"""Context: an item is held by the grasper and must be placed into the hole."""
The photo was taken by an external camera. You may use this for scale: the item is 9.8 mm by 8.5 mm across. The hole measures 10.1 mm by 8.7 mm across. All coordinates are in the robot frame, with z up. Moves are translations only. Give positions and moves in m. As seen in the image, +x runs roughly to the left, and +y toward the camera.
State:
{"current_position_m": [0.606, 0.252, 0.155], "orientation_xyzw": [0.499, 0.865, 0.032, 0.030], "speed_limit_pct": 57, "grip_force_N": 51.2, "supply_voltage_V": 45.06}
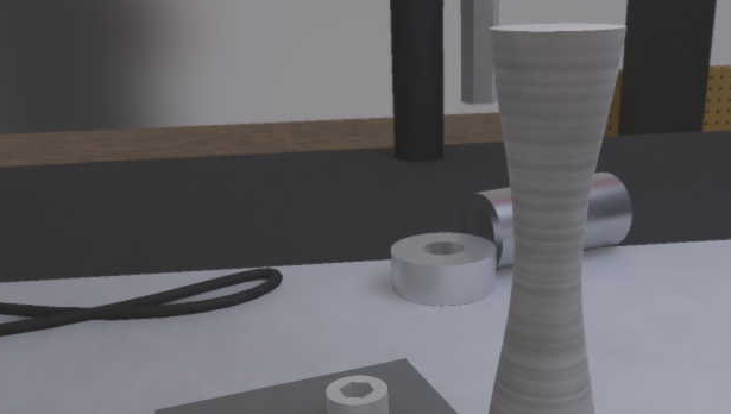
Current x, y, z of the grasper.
[0.606, 0.252, 0.155]
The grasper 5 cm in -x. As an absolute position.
[0.556, 0.252, 0.155]
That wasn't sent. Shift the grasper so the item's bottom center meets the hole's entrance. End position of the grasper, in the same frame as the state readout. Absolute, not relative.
[0.642, 0.262, 0.079]
